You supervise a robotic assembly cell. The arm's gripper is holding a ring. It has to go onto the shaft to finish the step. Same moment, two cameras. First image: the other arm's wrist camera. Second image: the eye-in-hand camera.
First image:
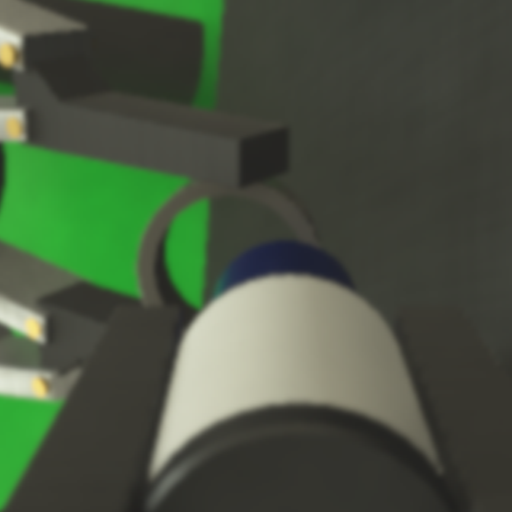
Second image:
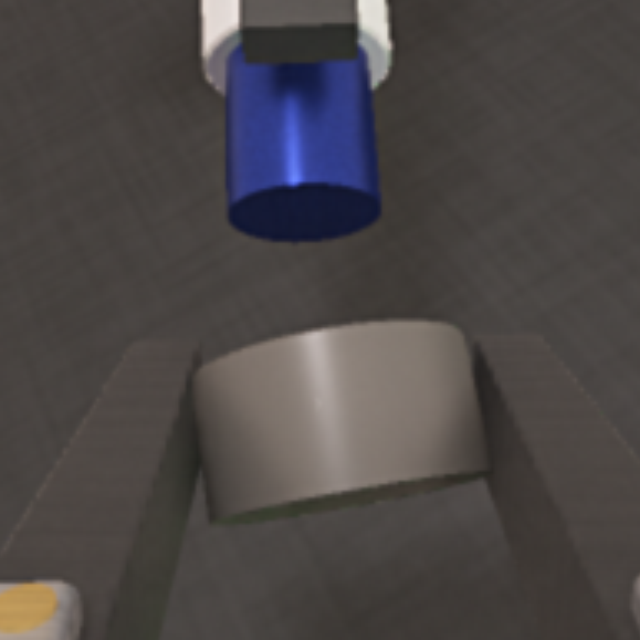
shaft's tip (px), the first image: (285, 309)
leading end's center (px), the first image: (229, 270)
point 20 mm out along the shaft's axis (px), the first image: (283, 267)
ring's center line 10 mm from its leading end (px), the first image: (232, 259)
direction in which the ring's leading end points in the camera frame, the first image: [-0.03, 0.16, -0.99]
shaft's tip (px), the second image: (304, 215)
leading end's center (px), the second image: (327, 361)
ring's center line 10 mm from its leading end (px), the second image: (341, 439)
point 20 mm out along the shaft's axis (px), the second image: (311, 347)
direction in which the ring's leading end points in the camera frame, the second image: [-0.17, -0.93, 0.33]
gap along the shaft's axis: 24.4 mm
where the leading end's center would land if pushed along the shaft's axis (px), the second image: (318, 186)
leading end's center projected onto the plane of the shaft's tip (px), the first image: (222, 321)

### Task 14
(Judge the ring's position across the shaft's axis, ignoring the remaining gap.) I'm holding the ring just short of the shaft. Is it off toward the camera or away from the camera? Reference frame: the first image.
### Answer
It's off away from the camera.

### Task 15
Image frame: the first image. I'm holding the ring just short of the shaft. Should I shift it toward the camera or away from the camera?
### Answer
I should shift it toward the camera.

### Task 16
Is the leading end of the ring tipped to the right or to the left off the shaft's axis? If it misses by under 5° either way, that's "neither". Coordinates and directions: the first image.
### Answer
neither

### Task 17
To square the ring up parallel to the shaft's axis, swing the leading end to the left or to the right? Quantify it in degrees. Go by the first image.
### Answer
1° right

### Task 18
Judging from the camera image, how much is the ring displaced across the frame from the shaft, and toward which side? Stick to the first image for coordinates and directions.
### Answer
9.8 mm toward the left

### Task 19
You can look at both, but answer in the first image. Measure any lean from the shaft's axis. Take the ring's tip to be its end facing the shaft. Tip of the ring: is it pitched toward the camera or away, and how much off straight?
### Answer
Toward, 7°

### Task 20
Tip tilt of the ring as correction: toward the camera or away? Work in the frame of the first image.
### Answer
As correction, the tip should be tilted 7° away from the camera.

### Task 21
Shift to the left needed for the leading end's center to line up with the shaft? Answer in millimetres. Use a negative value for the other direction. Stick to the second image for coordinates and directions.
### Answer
2.1

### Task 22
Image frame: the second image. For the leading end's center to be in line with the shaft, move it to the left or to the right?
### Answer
left
